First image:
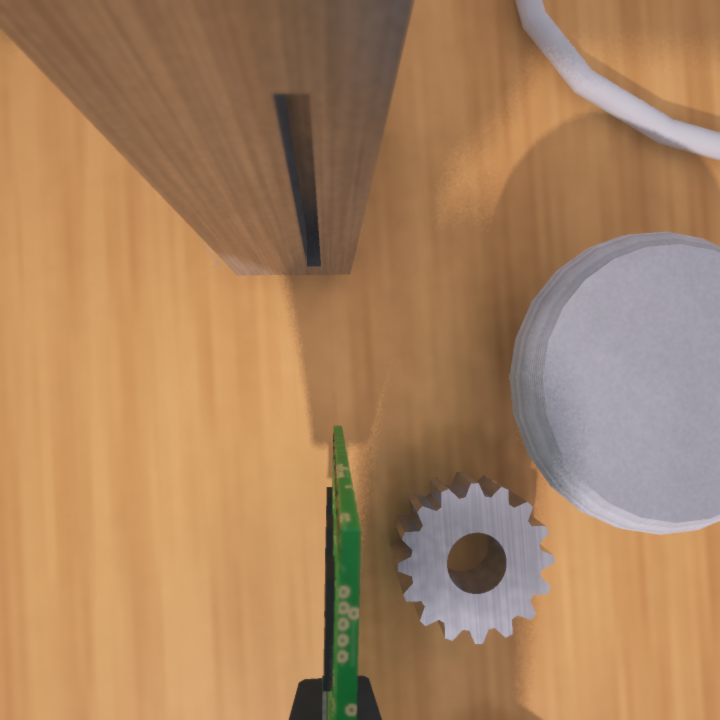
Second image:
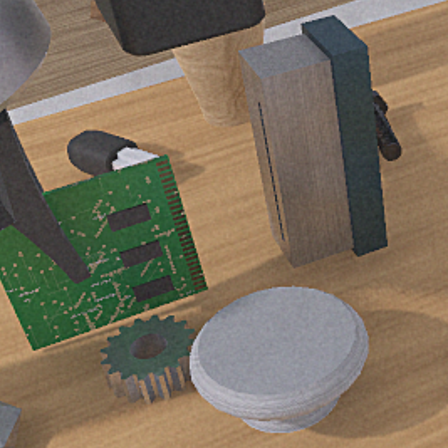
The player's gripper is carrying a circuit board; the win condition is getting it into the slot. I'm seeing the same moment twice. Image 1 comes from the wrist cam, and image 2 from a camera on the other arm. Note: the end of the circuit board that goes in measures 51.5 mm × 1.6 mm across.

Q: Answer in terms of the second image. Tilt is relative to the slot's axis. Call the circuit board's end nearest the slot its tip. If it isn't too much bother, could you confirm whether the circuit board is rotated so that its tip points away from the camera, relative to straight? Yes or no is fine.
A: No

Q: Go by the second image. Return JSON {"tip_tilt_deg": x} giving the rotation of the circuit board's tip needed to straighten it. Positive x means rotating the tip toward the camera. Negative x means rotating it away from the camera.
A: {"tip_tilt_deg": -3}

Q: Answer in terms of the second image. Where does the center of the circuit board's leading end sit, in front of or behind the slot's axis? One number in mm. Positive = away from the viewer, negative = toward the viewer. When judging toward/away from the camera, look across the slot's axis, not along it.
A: 0.4

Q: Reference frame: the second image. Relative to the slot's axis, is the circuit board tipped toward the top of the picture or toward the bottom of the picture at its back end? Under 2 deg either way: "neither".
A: neither

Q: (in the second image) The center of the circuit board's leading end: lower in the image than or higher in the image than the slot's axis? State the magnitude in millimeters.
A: 7.0 mm lower

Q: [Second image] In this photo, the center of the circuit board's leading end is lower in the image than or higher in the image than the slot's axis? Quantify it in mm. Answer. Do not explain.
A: 7.0 mm lower

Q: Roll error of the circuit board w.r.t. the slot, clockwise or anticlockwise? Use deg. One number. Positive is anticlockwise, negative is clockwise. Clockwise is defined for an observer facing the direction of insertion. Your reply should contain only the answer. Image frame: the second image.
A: 0

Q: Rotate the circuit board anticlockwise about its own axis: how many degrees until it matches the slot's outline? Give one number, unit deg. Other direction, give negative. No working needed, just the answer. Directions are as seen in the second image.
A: 0
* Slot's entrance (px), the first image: [307, 219]
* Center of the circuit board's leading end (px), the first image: [341, 455]
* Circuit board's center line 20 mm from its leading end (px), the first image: [338, 606]
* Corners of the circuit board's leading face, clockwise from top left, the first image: [333, 425], [342, 425], [360, 525], [340, 525]
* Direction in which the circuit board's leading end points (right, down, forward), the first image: [0.02, -1.00, -0.02]
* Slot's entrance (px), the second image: [271, 174]
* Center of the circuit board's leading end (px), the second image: [188, 225]
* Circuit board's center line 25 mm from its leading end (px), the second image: [107, 251]
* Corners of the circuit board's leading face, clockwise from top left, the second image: [167, 155], [168, 158], [207, 288], [206, 285]
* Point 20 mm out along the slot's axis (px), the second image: [210, 193]
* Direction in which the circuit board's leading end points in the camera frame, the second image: [0.90, -0.32, 0.28]
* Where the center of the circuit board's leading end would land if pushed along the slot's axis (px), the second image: [278, 196]
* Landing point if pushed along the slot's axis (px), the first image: [337, 233]
